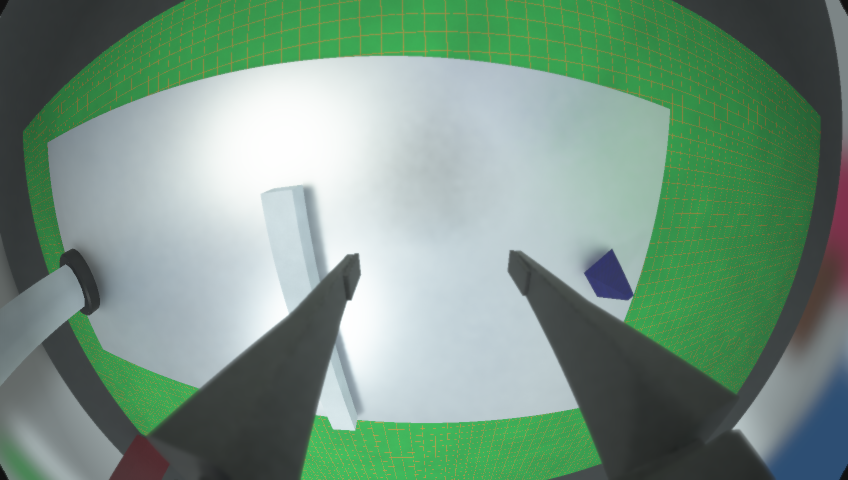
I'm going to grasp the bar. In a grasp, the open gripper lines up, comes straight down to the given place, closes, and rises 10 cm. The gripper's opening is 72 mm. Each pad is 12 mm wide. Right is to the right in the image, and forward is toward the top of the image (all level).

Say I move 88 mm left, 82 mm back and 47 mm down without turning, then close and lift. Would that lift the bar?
Yes

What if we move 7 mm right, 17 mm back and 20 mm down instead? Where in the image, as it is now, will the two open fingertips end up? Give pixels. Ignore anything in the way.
[381, 276] and [507, 273]

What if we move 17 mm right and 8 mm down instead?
[395, 257] and [533, 253]

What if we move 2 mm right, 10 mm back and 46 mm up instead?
[348, 340] and [542, 332]
